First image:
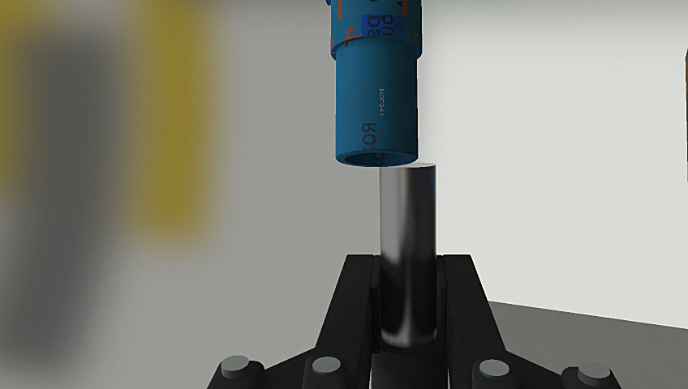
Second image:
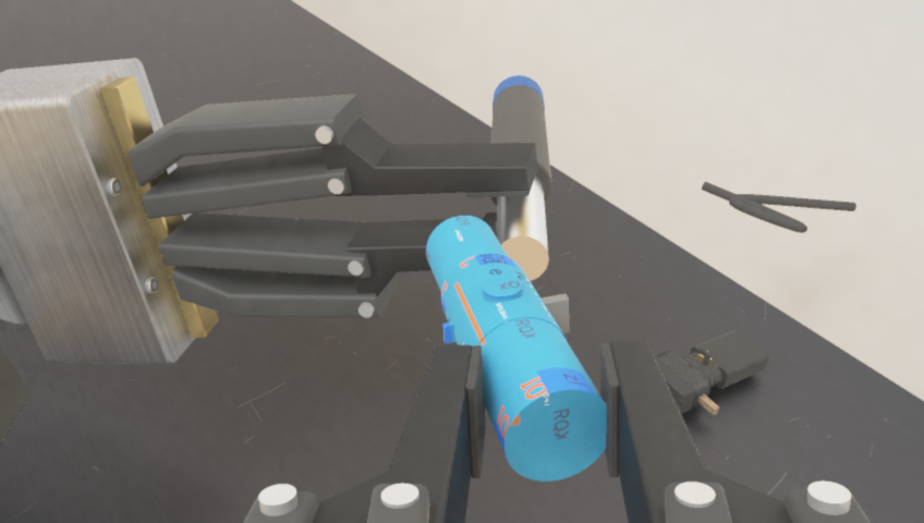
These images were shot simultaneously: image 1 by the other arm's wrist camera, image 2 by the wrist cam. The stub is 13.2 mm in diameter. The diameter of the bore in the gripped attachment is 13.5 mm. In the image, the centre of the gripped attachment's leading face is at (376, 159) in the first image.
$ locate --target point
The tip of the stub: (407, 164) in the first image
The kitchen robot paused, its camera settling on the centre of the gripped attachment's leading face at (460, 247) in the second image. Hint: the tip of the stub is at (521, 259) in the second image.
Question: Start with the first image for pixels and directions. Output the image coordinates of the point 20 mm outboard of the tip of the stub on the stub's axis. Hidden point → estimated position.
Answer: (406, 77)
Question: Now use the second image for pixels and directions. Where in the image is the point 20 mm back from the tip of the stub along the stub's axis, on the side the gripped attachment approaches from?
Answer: (522, 303)
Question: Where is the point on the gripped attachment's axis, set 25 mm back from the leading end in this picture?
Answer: (486, 297)
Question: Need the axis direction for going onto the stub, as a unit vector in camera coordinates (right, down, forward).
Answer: [0.05, -0.50, 0.87]
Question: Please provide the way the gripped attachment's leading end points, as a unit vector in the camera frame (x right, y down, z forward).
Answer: [-0.23, -0.45, 0.86]
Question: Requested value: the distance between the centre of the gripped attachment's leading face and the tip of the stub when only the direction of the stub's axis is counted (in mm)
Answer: 2.5 mm
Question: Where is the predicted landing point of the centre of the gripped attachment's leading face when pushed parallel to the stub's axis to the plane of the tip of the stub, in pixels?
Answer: (461, 242)
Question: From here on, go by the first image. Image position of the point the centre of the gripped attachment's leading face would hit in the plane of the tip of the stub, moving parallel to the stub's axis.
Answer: (376, 171)
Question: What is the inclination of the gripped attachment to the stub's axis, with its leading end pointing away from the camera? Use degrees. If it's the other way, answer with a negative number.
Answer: -16
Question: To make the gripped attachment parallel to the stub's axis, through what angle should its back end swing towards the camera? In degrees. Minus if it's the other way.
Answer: 16
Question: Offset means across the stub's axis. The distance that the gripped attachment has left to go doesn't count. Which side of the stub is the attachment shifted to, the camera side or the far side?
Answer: The camera side, 14.1 mm.
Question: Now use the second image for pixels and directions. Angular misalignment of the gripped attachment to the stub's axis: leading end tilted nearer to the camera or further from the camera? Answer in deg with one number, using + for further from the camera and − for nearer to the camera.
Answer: 3
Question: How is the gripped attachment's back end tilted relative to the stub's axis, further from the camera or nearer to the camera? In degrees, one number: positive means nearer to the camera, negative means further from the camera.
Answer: 3
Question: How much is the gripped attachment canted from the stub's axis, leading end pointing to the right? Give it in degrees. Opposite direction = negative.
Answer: -16
